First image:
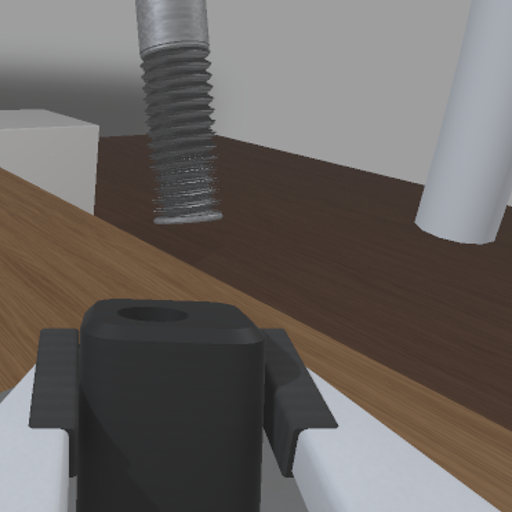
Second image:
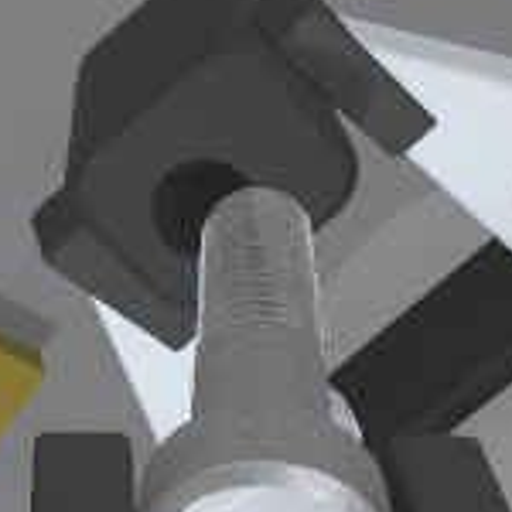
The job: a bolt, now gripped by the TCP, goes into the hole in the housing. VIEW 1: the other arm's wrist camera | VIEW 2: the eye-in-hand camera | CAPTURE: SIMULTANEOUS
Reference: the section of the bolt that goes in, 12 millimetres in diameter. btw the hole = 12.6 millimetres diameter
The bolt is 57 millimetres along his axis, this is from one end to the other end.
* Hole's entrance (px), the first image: (152, 313)
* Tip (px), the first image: (188, 221)
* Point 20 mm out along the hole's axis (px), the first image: (155, 198)
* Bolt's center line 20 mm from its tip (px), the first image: (178, 103)
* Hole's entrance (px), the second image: (203, 209)
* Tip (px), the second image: (258, 236)
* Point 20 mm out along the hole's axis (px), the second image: (214, 274)
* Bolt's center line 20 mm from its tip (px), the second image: (259, 326)
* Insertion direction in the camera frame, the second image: [0.05, -0.32, 0.95]
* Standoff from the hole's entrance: 16 mm
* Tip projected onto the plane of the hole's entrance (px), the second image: (245, 186)
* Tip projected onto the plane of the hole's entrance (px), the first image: (185, 316)

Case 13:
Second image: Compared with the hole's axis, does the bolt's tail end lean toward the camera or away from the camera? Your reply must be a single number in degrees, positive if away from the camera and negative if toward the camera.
+3

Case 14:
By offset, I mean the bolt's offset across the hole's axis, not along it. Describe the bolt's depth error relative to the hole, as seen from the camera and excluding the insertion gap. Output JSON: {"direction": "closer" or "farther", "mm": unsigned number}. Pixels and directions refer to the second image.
{"direction": "closer", "mm": 2}

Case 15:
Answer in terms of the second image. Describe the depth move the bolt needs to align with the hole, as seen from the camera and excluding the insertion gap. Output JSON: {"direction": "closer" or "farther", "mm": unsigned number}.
{"direction": "farther", "mm": 2}

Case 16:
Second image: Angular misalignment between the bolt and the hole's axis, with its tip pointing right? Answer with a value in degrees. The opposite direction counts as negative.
+5

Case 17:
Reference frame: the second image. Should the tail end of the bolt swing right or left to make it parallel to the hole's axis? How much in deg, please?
5° right
